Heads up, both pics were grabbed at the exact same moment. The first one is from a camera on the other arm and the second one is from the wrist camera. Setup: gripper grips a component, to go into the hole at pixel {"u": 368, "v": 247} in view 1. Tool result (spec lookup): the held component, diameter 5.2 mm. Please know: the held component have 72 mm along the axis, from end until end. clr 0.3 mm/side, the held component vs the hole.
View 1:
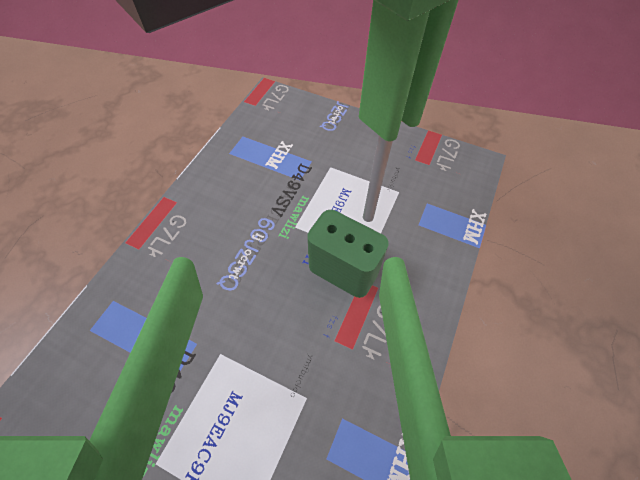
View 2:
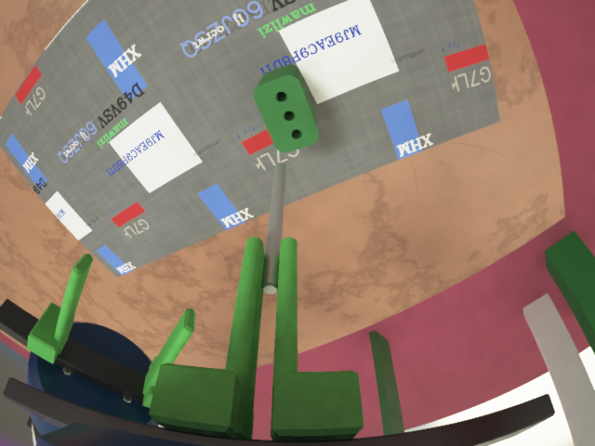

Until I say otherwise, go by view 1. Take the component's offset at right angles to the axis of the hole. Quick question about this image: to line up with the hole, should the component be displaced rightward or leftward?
It should be displaced rightward.
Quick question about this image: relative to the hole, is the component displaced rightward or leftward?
It's displaced leftward.
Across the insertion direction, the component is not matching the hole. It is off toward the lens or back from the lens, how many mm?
Toward the lens, 6.1 mm.
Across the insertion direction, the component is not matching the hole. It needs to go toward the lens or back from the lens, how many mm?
Back from the lens, 6.1 mm.
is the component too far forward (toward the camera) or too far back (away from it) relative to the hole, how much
too far forward, 6.1 mm
